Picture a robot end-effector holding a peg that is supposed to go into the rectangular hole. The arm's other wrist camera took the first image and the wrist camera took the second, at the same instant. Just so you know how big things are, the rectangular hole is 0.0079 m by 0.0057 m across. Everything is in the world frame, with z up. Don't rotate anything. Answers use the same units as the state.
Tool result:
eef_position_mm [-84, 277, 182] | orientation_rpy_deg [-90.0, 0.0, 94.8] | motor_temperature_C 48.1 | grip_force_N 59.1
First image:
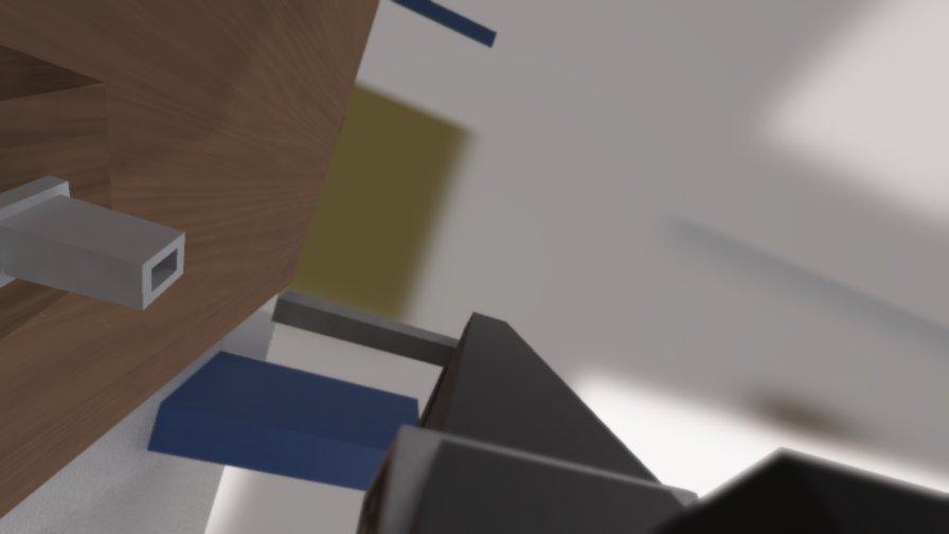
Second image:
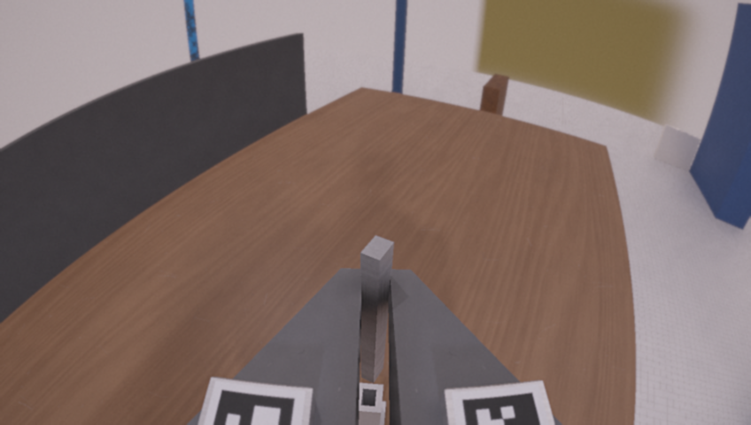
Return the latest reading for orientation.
[-90.0, 0.0, 94.8]
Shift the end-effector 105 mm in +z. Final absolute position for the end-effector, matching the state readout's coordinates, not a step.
[-84, 277, 287]
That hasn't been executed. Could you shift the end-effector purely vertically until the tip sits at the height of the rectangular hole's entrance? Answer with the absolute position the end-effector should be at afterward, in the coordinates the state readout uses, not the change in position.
[-84, 277, 160]
